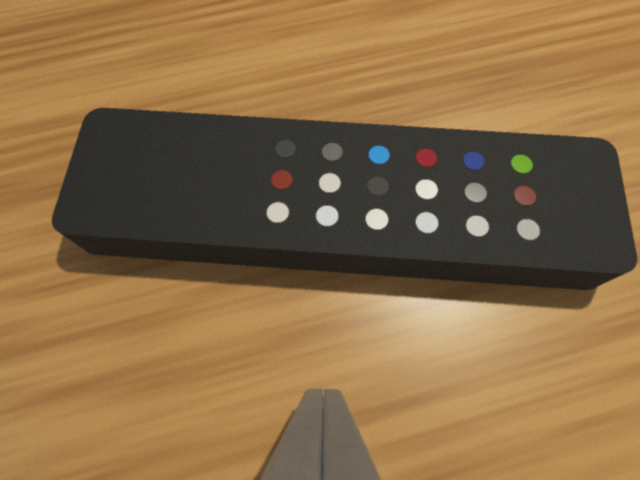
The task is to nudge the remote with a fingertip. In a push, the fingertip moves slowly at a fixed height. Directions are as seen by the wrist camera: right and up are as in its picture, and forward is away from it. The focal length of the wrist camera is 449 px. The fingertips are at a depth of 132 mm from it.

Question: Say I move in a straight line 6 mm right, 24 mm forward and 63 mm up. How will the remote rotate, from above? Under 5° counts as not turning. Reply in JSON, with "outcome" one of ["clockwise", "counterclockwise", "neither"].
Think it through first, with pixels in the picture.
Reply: The push goes from (323, 393) to (339, 190).
In the picture, it goes mostly up.
The center of mass is at (340, 197).
The push's line passes through the center of mass.
Pushing up, through the center of mass, slides it with almost no turn.
Answer: {"outcome": "neither"}
